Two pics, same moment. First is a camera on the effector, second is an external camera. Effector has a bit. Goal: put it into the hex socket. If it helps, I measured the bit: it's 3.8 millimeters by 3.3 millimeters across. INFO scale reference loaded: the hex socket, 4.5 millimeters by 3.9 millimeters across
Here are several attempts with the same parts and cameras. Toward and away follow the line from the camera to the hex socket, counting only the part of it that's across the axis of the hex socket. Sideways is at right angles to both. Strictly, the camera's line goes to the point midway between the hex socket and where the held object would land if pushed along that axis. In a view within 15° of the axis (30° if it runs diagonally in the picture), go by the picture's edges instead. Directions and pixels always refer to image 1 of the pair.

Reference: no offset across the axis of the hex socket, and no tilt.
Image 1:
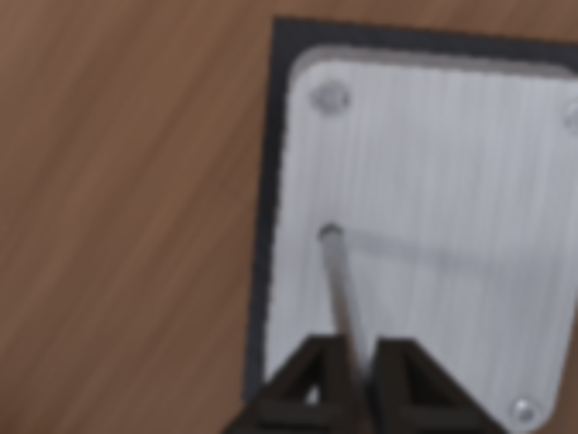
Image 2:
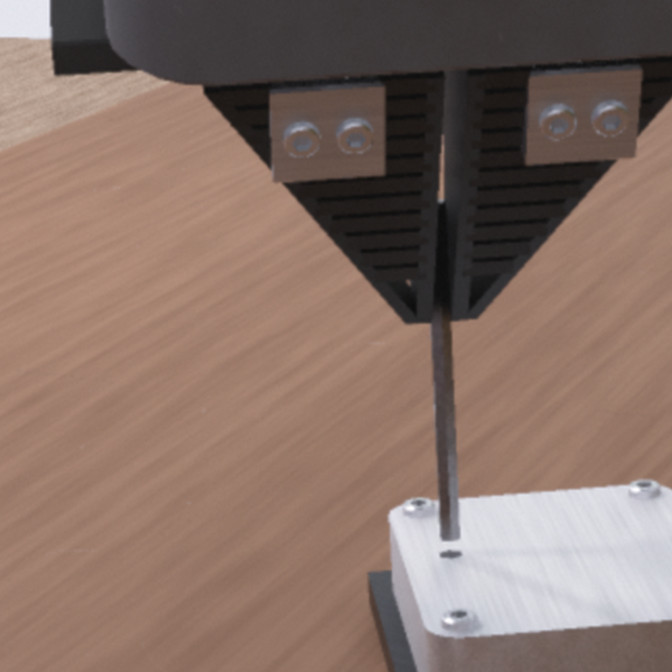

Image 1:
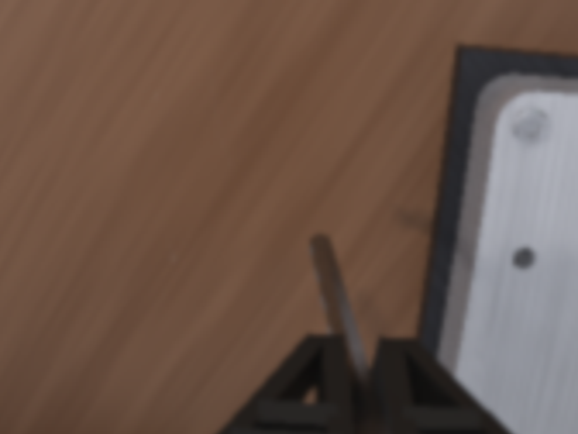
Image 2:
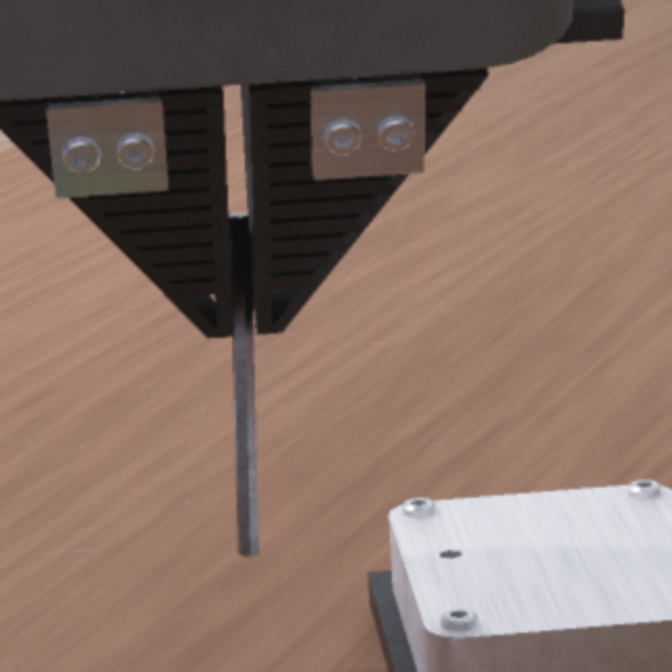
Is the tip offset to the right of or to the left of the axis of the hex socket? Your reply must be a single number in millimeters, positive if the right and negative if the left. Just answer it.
-29
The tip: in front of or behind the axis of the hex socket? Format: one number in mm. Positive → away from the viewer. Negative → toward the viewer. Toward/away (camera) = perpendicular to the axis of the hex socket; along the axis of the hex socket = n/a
-18
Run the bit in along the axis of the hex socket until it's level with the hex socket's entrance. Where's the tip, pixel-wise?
(318, 237)
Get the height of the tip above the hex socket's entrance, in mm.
2 mm

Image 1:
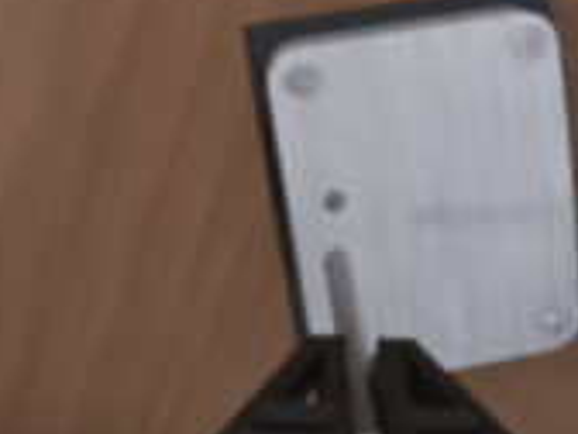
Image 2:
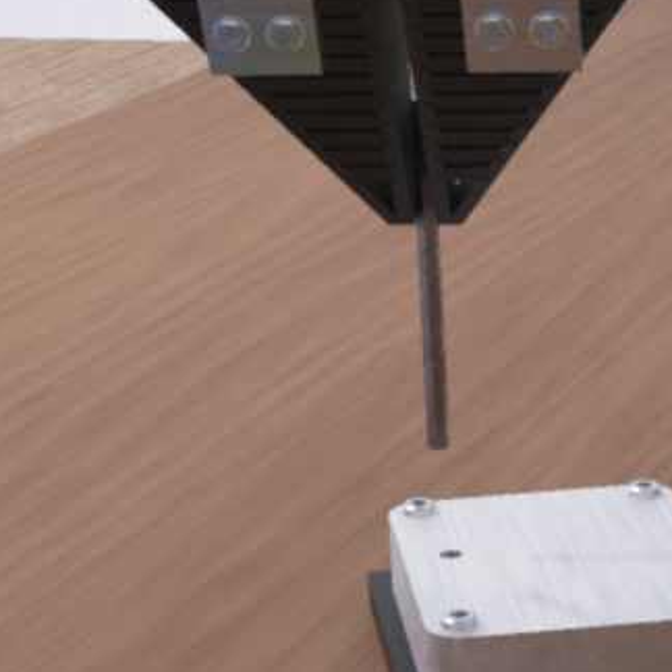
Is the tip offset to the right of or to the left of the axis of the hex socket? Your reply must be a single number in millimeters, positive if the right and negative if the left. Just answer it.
-2
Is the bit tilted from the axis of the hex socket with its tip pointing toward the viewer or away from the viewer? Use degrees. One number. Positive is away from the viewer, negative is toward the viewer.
1
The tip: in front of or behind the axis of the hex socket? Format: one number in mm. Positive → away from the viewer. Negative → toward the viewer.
3
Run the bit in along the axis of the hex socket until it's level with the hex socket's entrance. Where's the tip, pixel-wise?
(329, 218)
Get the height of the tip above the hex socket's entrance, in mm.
20 mm

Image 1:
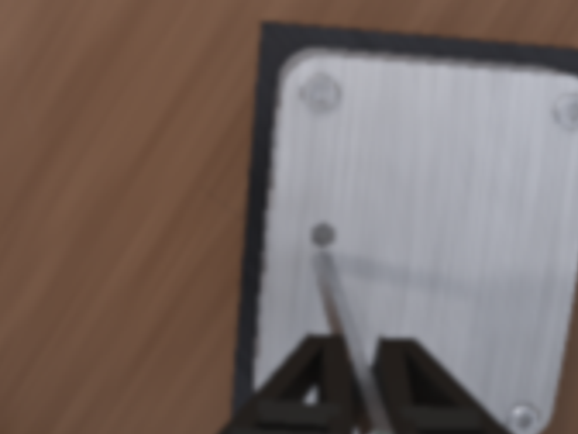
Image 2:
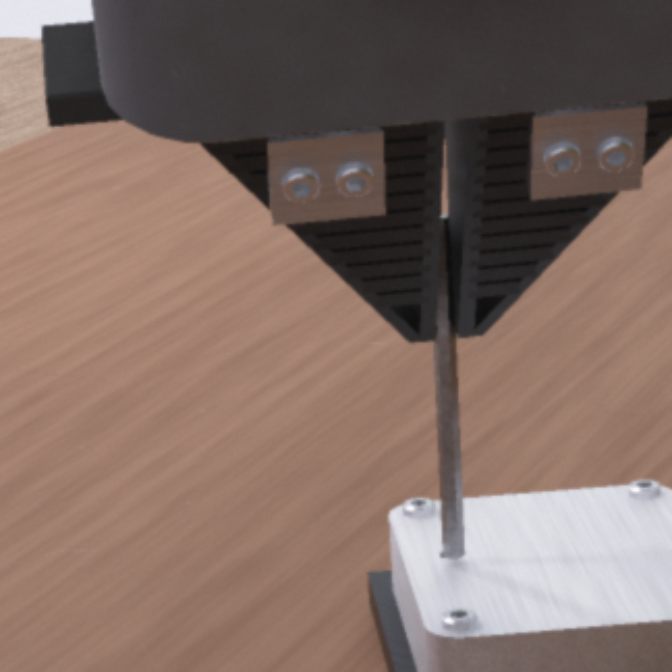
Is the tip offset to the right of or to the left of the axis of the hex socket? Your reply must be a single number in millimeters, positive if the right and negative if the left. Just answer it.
-1
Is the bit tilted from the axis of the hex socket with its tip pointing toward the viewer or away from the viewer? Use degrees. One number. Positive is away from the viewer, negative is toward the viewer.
0
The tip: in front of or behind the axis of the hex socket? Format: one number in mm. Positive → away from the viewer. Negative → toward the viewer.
4
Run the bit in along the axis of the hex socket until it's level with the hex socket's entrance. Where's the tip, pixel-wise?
(321, 259)
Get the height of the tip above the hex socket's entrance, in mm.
1 mm

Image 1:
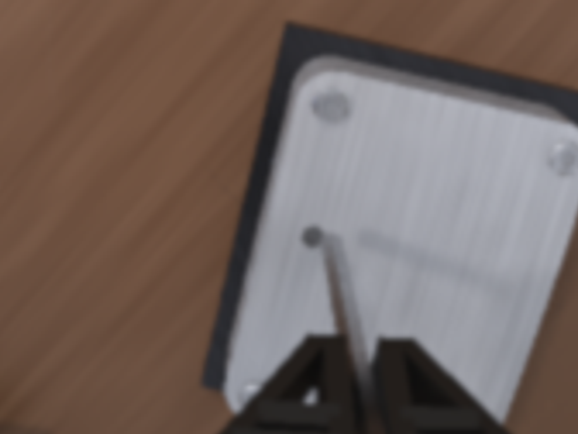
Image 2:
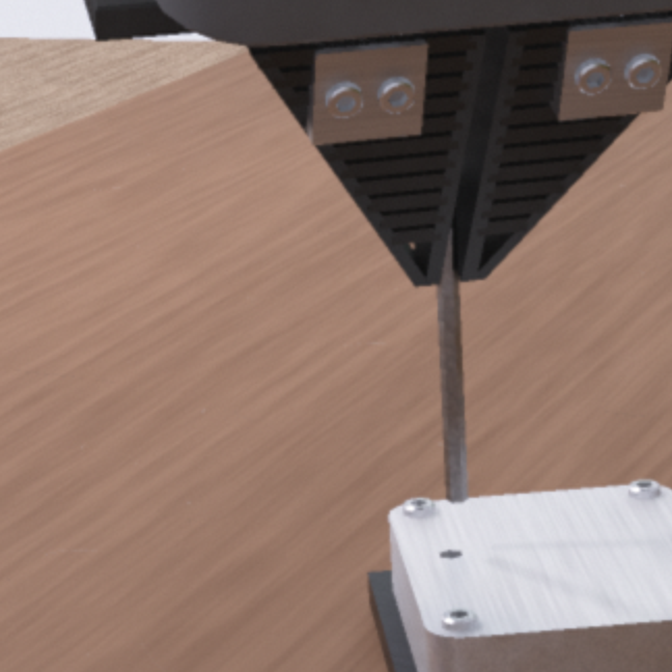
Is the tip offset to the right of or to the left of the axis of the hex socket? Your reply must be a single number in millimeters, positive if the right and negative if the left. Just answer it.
3
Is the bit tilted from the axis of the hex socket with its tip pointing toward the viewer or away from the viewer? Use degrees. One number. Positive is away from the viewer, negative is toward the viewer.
0
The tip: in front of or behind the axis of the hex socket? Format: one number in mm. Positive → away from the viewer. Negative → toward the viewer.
-2
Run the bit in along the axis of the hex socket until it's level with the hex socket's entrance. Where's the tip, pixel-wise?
(328, 223)
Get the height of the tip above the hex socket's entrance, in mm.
9 mm
